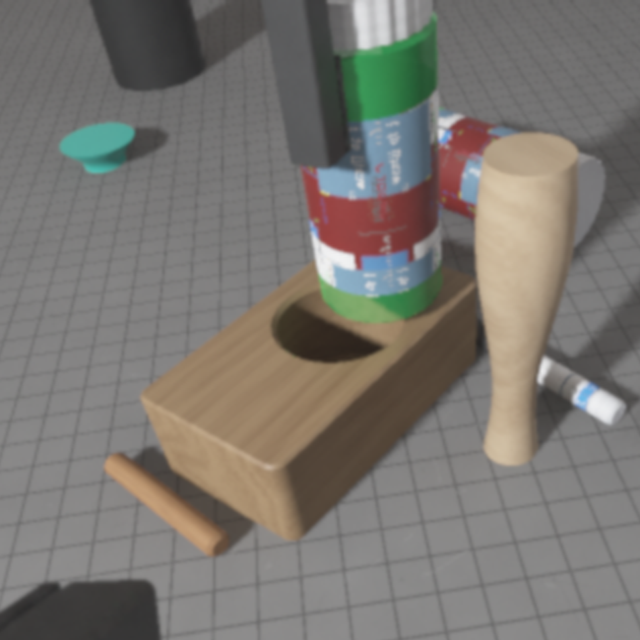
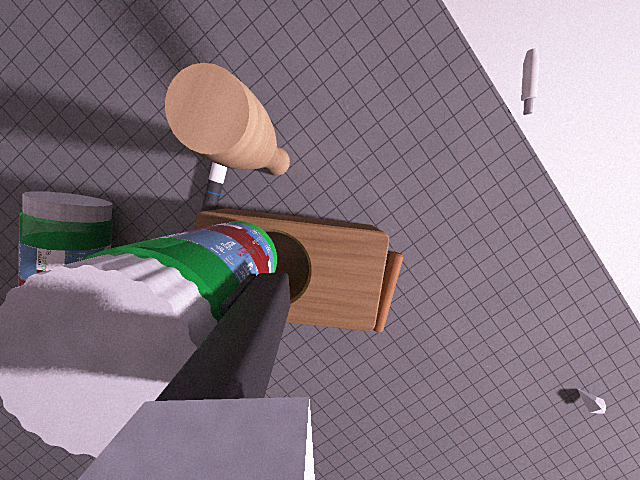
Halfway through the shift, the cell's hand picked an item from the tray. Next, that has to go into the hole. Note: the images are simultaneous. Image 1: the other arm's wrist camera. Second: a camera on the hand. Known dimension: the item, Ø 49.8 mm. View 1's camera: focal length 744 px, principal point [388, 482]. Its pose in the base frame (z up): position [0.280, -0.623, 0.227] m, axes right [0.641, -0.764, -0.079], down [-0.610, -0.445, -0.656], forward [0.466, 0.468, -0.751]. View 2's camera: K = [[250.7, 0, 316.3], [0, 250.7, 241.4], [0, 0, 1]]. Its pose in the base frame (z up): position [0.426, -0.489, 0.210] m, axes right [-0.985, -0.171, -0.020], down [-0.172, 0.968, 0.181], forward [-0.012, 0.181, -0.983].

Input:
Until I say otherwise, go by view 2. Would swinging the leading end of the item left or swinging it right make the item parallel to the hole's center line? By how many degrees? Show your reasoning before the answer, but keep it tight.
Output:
Leading end at [240, 257]
50 mm back along its center line: [209, 280]
If it were straight, that would be at [206, 283]
The difference has a component of 3.4 px right
At about 2.09 px/mm, that's 3.4 / 2.09 = 1.6 mm
Its back end leans asin(1.6 / 50) = 2° that way, so its leading end points left
Answer: 2° right
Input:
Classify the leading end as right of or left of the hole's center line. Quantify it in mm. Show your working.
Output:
Leading end at [240, 257], hole at [270, 269]
Gap along the axis ≈ 5.6 mm
Pushed straight in, it lands at [242, 255]
Its miss has a component of 27.0 px left
Scale that way ≈ 1.43 px/mm
Offset = 27.0 / 1.43 = 18.9 mm
Answer: 18.9 mm left
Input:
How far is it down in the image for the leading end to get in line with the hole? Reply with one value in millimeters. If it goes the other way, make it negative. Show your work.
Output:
Leading end at [240, 257], hole at [270, 269]
Gap along the axis ≈ 5.6 mm
Pushed straight in, it lands at [242, 255]
Its miss has a component of 13.7 px up in the image
Scale that way ≈ 1.39 px/mm
Offset = 13.7 / 1.39 = 9.9 mm
Answer: 9.9
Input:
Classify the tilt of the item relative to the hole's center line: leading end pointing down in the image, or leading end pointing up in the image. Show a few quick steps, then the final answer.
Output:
Leading end at [240, 257]
50 mm back along its center line: [209, 280]
If it were straight, that would be at [206, 283]
The difference has a component of 2.8 px up in the image
At about 2.02 px/mm, that's 2.8 / 2.02 = 1.4 mm
Its back end leans asin(1.4 / 50) = 2° that way, so its leading end points down in the image
Answer: Down
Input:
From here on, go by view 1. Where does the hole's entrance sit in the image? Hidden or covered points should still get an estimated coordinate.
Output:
[339, 318]
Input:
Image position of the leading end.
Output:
[381, 287]
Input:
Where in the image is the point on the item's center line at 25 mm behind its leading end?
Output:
[376, 235]
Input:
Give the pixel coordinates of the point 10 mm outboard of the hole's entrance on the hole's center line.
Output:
[336, 297]
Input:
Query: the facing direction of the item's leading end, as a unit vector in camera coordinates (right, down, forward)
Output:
[0.07, 0.62, 0.78]
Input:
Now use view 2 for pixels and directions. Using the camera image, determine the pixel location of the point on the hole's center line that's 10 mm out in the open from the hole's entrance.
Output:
[267, 274]
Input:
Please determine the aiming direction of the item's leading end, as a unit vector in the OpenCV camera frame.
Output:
[-0.01, -0.15, 0.99]
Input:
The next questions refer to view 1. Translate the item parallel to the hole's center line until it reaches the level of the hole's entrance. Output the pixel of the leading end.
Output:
[383, 299]
